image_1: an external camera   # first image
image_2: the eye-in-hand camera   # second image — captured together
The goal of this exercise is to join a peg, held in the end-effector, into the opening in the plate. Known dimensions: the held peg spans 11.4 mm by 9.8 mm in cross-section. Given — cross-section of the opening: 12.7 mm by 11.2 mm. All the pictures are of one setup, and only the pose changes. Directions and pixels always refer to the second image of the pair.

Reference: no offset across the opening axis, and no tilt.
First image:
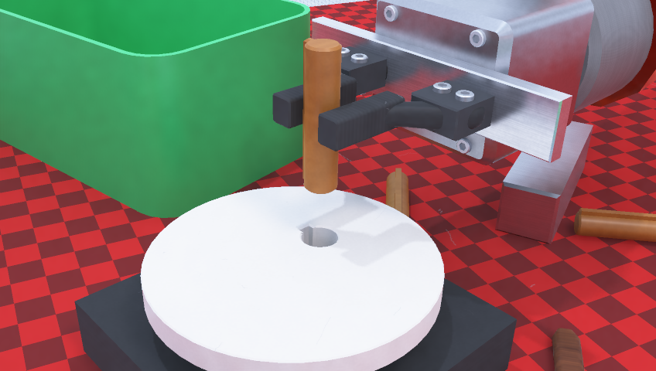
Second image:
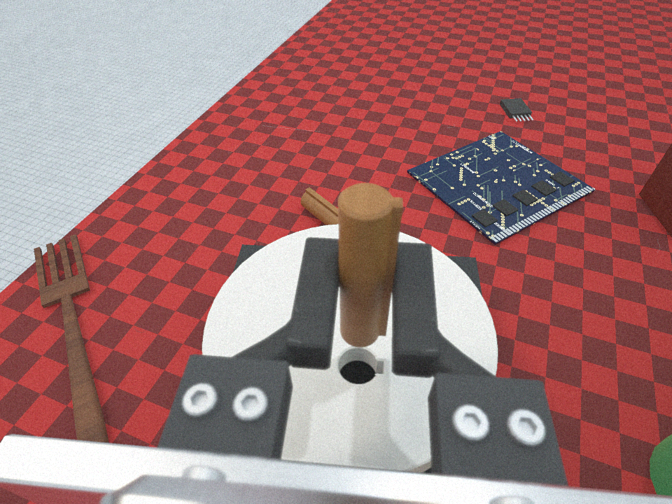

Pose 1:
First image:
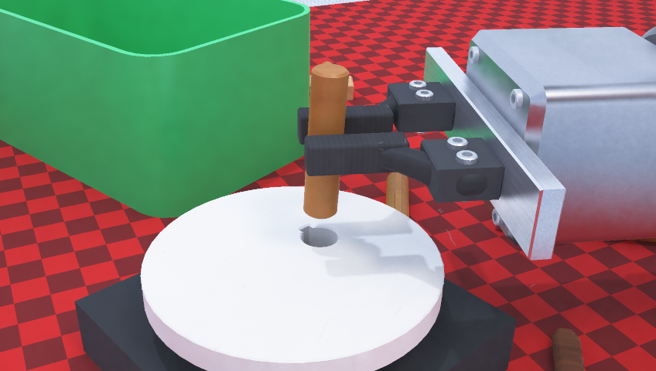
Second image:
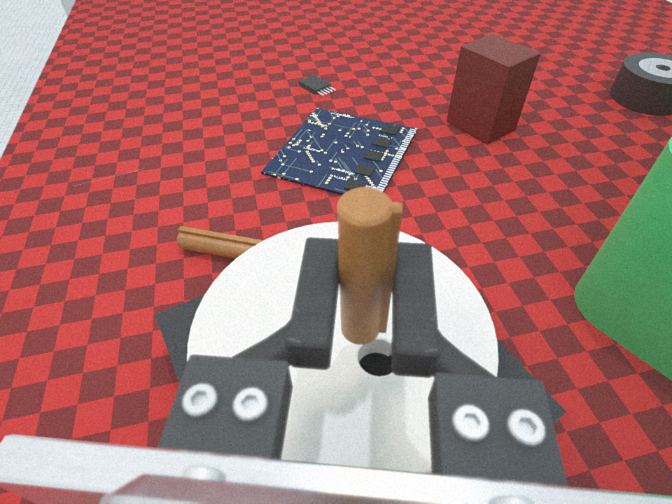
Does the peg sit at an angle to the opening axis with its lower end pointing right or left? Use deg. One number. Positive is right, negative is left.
0.1
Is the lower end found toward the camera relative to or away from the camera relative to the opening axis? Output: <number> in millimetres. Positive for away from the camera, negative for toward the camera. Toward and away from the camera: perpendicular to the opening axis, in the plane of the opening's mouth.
0.6
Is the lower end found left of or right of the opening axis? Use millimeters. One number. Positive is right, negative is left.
-5.3
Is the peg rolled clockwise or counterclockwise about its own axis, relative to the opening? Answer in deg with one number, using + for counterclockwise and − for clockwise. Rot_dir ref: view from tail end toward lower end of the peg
-35.1
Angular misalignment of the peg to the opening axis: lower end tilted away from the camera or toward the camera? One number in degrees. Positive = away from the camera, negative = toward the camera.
2.7
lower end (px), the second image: (360, 328)
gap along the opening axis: 11.8 mm

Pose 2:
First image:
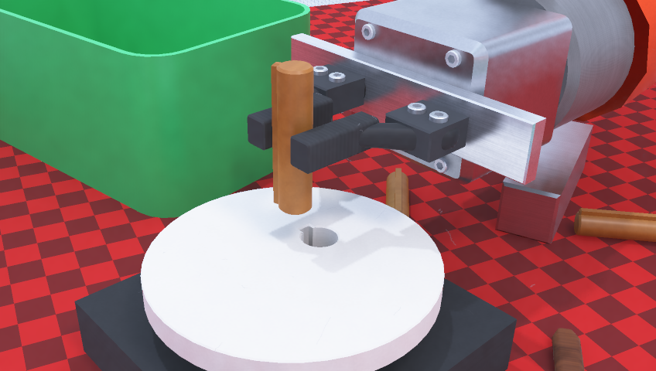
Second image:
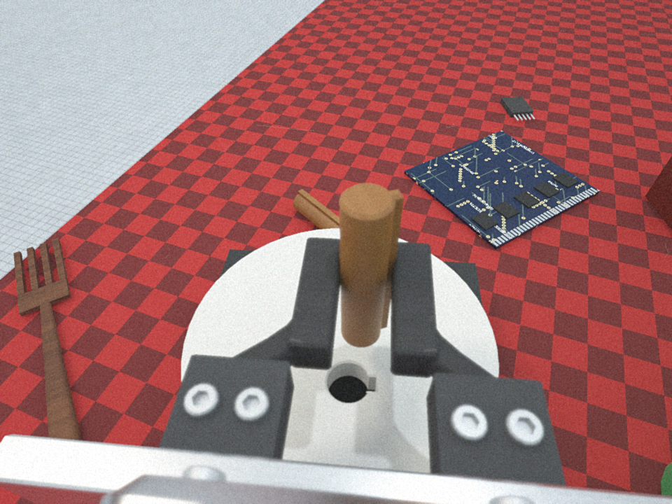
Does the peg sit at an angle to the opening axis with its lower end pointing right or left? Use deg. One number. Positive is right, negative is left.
0.0
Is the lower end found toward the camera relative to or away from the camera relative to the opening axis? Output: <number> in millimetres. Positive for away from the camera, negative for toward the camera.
7.6
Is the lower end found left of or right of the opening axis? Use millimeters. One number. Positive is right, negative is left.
2.7
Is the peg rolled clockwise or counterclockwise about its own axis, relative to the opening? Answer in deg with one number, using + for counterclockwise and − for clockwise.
22.7
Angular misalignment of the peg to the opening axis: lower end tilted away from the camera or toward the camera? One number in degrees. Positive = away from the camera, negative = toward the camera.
0.0
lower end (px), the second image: (360, 331)
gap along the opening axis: 11.9 mm

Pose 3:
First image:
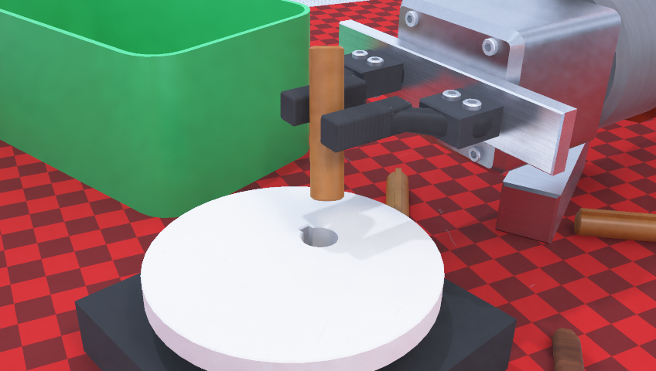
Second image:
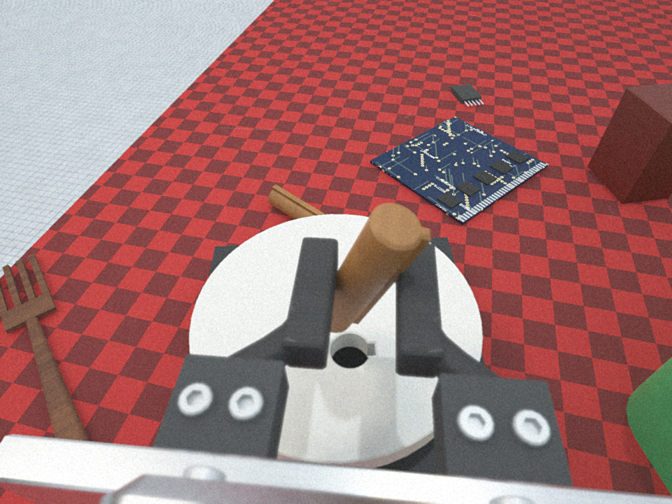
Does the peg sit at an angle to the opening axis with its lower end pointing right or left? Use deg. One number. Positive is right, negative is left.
-16.0
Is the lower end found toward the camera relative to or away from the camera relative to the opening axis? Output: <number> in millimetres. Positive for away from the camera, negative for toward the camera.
1.0
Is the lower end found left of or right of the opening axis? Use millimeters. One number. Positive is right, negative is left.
-4.2
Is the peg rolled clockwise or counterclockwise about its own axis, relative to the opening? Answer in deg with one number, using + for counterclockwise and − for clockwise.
-7.4
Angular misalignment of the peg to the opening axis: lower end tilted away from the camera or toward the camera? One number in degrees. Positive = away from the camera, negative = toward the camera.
12.2
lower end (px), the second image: (333, 315)
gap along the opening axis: 15.3 mm

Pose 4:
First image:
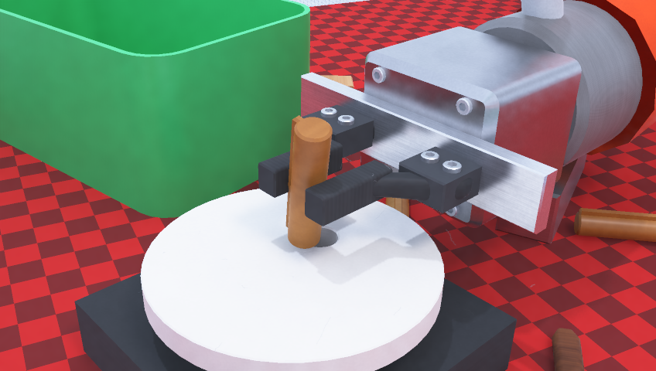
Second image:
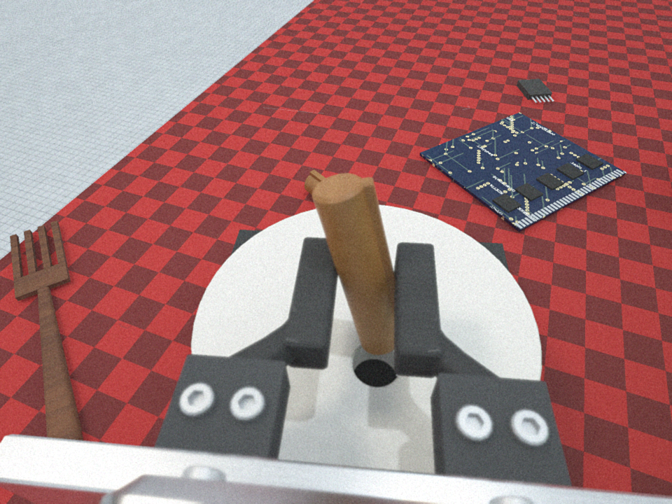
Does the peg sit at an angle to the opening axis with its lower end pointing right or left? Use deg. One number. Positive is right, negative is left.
14.9
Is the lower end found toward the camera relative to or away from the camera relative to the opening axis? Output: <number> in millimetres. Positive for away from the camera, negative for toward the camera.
5.6
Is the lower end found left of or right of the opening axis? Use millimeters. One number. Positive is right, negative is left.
0.5
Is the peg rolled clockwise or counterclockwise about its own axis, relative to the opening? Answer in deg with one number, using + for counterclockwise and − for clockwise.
4.5
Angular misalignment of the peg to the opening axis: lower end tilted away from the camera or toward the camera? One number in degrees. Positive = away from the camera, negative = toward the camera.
-7.6
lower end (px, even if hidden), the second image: (381, 340)
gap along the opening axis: 1.4 mm
